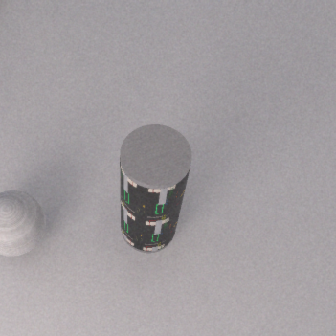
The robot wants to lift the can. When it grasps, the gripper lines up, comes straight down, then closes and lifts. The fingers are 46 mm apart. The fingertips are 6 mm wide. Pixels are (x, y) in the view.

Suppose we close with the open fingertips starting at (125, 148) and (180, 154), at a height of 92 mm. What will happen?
It slips out as the fingers close.
